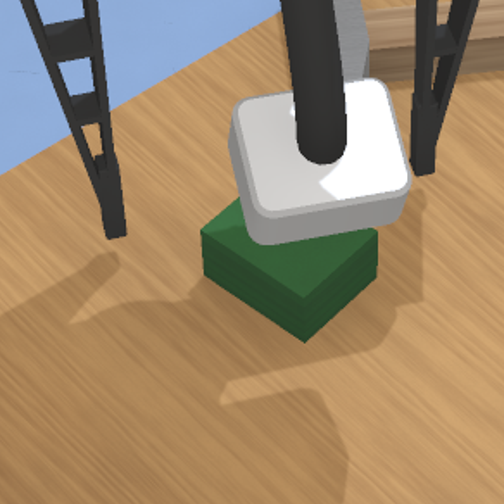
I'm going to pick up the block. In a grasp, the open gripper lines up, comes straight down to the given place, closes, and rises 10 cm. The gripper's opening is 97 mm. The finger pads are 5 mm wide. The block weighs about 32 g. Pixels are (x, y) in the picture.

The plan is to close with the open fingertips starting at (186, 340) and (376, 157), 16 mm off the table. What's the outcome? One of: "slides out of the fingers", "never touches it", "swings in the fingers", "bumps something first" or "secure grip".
secure grip
